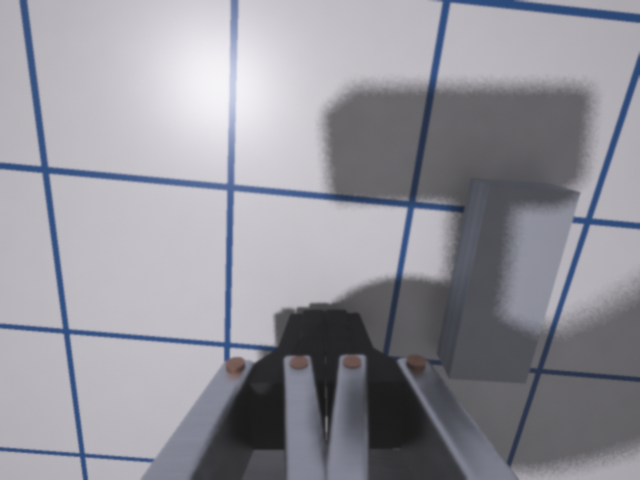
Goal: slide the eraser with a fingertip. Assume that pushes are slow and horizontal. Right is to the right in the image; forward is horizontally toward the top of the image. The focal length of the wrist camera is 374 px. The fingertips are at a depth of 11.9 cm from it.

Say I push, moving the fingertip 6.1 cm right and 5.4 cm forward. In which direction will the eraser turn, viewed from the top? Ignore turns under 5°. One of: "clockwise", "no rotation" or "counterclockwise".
clockwise

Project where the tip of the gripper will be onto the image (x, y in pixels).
[547, 168]

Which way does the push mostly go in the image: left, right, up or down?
right

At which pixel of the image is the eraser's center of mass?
[498, 283]
